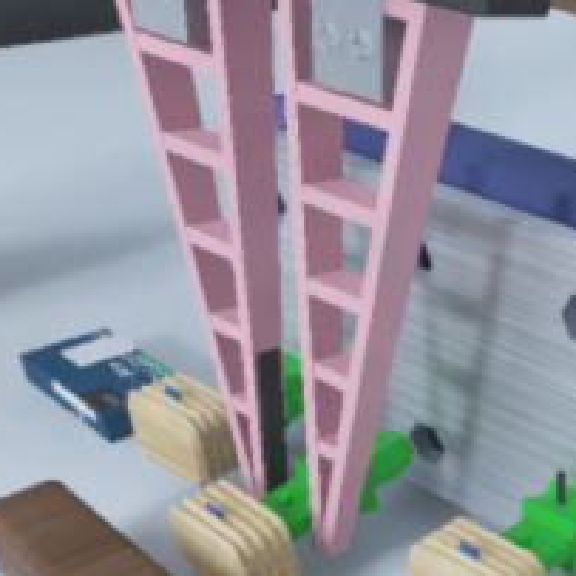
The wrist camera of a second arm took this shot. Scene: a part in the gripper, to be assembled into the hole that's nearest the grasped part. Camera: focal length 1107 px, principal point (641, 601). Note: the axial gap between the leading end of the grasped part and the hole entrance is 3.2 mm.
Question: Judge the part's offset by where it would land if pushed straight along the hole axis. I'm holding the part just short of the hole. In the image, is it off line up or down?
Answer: up

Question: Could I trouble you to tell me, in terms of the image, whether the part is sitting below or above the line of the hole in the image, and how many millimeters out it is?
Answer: Above, 2.3 mm

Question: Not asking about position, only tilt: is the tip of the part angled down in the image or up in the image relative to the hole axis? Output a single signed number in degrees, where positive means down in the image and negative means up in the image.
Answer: -2

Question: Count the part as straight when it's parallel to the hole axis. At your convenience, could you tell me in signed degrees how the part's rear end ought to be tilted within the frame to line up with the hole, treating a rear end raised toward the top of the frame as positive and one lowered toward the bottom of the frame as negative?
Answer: +2°

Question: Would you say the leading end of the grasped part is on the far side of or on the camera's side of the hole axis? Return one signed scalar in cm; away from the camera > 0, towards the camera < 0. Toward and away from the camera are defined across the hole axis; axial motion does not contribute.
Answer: 0.45

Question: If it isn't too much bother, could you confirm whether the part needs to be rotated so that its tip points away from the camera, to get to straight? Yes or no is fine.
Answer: Yes
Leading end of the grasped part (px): (404, 445)
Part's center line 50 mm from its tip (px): (236, 543)
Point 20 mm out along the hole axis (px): (367, 475)
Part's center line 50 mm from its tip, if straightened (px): (241, 533)
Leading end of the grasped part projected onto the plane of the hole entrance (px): (413, 440)
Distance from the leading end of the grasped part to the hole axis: 0.51 cm
